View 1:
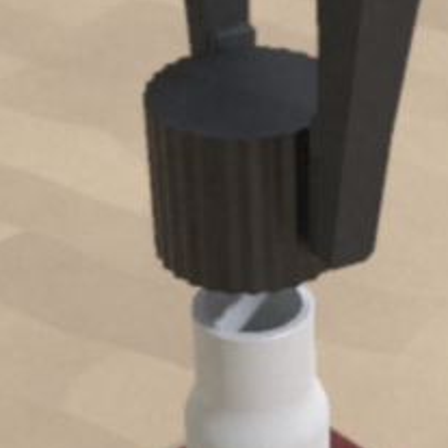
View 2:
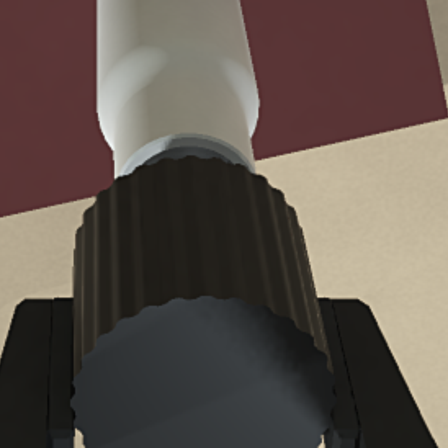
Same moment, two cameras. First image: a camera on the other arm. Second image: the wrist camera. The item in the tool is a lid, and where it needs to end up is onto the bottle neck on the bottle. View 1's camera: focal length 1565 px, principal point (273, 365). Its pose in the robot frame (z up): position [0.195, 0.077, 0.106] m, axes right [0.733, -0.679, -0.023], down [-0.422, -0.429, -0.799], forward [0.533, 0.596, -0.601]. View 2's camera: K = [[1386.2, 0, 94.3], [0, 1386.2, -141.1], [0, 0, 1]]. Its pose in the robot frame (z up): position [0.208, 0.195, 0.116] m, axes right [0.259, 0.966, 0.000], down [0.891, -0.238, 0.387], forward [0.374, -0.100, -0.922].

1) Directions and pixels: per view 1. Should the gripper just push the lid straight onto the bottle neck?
Yes. It's lined up and straight, so push it straight on.
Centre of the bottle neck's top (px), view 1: (252, 303)
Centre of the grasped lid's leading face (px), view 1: (250, 241)
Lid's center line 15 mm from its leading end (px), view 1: (245, 112)
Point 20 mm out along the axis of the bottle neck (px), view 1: (245, 139)
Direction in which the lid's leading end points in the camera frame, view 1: [0.02, 0.80, 0.60]
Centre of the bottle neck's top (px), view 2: (187, 195)
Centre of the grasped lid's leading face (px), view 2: (188, 252)
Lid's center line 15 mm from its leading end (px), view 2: (201, 377)
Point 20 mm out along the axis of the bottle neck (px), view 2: (202, 349)
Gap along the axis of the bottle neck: 8 mm
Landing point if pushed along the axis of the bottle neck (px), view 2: (183, 194)
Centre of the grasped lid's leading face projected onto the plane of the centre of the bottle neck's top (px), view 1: (252, 305)

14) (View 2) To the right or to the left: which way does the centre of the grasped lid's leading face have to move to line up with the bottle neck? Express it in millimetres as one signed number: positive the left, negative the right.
0

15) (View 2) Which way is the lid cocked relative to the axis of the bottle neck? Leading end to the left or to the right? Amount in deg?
0.0°
